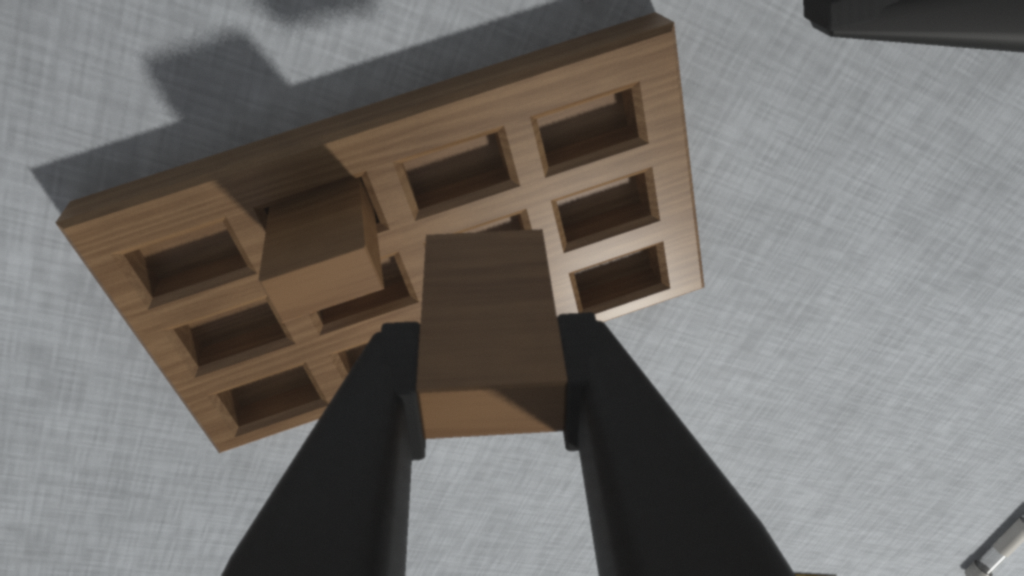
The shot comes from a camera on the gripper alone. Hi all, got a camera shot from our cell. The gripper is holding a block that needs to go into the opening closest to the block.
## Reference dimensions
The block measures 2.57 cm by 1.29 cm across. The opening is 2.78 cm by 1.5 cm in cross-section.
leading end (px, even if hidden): (485, 254)
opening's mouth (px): (458, 174)
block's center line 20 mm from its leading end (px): (488, 311)
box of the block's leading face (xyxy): [428, 229, 540, 278]
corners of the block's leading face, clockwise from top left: (428, 235), (540, 229), (539, 272), (433, 278)
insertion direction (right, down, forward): [-0.21, -0.52, 0.83]
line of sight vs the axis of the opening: 24 deg
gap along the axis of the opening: 45.3 mm
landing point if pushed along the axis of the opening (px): (455, 175)
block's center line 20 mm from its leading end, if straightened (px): (503, 301)

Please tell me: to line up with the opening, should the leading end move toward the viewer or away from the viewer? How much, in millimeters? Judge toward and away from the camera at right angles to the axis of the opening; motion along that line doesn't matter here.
0.2 mm toward

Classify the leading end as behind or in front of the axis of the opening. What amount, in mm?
0.2 mm behind

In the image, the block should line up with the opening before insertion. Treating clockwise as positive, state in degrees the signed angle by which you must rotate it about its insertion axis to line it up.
-12°

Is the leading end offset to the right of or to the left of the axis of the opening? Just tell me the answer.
left

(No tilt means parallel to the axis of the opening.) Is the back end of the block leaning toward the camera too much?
No

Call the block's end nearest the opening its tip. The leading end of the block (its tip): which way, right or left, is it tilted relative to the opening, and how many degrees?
Right, 10°

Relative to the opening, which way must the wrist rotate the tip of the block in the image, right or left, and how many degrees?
Left, 10 degrees
